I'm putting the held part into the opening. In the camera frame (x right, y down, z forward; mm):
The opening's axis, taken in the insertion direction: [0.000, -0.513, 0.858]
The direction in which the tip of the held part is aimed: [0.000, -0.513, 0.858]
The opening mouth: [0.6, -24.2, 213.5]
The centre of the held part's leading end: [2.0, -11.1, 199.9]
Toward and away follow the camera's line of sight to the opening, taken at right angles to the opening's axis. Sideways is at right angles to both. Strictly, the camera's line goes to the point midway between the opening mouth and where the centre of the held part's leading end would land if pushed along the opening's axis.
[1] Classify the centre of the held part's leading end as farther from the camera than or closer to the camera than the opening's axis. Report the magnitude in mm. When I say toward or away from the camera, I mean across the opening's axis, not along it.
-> Farther, 4.3 mm
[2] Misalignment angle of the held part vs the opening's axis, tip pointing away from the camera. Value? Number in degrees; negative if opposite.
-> 0
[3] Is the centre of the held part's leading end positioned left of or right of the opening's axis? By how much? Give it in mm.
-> Right, 1.3 mm
